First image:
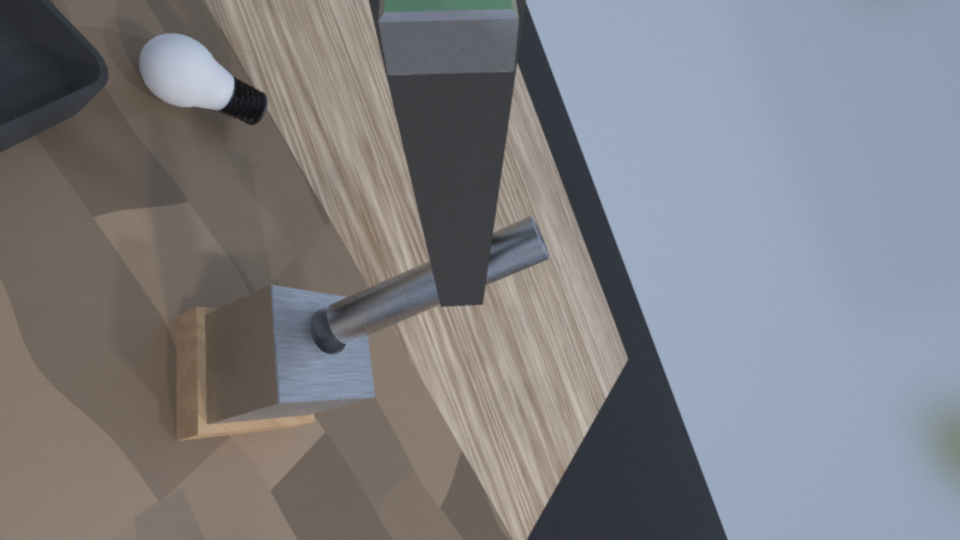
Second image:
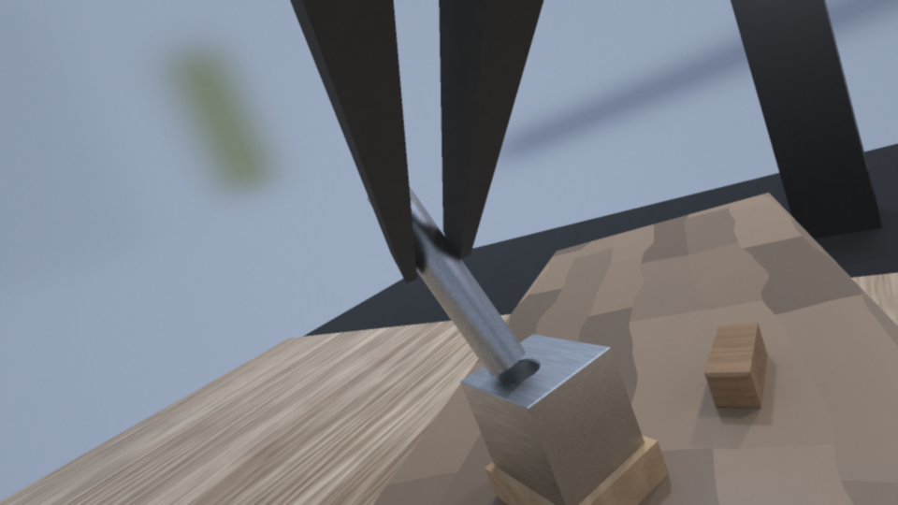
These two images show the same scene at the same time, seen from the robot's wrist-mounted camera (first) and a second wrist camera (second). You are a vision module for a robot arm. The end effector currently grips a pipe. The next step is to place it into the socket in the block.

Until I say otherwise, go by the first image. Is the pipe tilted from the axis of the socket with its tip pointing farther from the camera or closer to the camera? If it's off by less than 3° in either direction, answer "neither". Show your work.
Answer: Tip at [340, 323]
50 mm back along its center line: [465, 269]
If it were straight, that would be at [452, 281]
The difference has a component of 21.2 px farther from the camera
At about 1.54 px/mm, that's 21.2 / 1.54 = 13.8 mm
Its back end leans asin(13.8 / 50) = 16° that way, so its tip points closer to the camera
=> closer
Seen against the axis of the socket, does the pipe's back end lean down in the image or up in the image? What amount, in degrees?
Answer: up, 3°
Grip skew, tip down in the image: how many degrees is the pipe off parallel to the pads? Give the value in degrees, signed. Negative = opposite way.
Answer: 11
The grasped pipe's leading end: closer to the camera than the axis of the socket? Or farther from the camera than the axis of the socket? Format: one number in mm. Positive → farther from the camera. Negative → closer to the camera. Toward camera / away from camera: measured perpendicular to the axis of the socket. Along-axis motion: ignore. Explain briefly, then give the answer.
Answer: The first image: tip at [340, 323], socket at [329, 331]
The second image: tip at [507, 362], socket at [517, 370]
Let g be the gap along the axis, d the offset away from the first image's camera, and s the offset downward in the first image
s ≈ -1.1 mm
In the first image it looks 4.3 mm out along the axis: 0.7 g + 0.71 d = 4.3
In the second image it looks -2.4 mm across the axis (right is positive): -0.76 d + 0.65 s = -2.4
Solving: g = 3.9 mm, d = 2.2 mm
=> 2.2
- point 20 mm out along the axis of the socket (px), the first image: [370, 315]
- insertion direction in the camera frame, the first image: [-0.83, 0.31, 0.46]
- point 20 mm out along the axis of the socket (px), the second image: [498, 320]
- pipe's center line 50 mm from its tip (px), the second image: [428, 249]
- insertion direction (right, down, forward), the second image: [0.37, 0.92, 0.14]
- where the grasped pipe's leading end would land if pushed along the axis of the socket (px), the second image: [511, 372]
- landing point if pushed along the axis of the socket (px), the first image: [332, 326]
